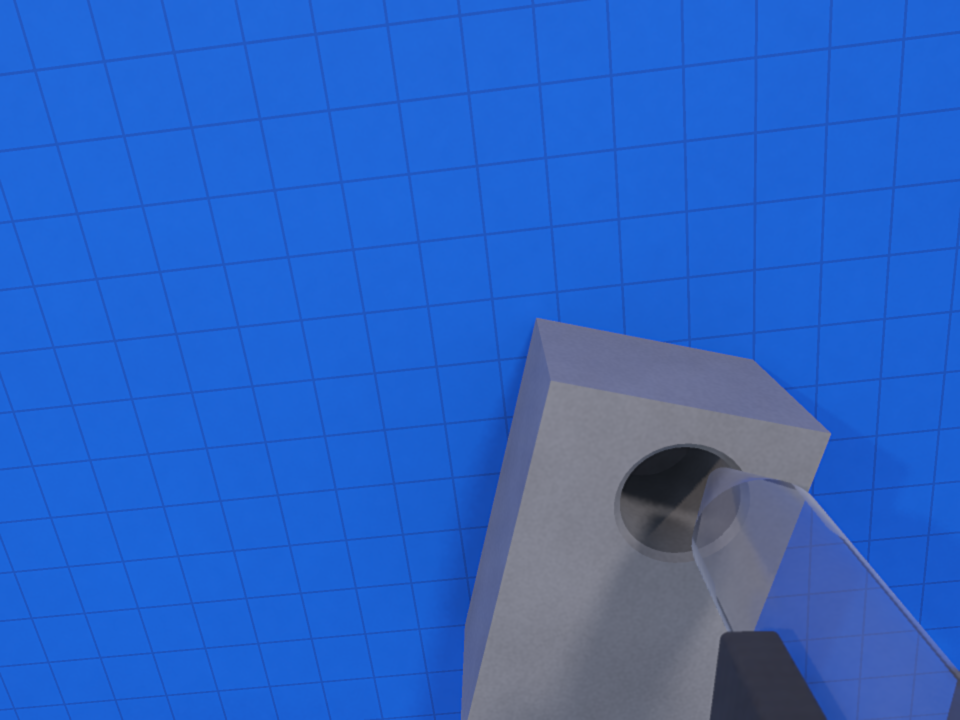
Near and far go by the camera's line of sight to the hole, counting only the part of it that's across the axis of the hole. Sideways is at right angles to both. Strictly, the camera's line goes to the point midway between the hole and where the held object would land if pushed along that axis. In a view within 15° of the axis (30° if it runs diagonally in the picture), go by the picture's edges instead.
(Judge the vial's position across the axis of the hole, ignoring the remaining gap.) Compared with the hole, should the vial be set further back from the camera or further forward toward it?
Further back
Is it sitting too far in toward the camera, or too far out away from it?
Too far in toward the camera
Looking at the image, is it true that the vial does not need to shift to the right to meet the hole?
Yes
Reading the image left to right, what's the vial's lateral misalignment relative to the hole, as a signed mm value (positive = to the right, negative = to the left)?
+7.5 mm
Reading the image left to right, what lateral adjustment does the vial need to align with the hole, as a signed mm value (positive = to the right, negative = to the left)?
-7.5 mm
